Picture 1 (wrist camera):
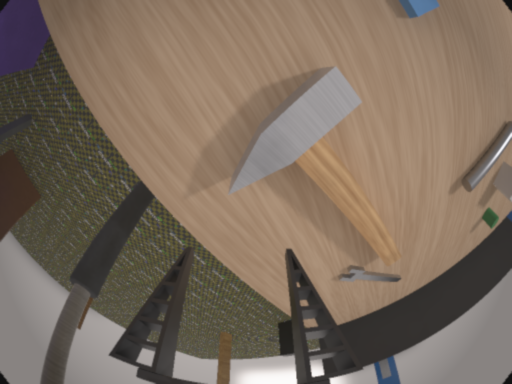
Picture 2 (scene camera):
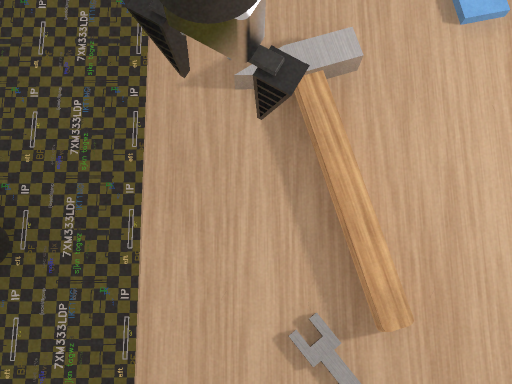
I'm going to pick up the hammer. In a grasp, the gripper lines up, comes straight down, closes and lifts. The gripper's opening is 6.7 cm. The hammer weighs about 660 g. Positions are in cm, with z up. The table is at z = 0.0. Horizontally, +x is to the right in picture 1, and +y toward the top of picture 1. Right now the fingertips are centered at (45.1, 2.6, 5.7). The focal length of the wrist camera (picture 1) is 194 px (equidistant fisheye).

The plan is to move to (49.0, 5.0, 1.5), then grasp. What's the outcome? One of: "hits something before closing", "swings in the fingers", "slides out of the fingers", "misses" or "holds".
hits something before closing
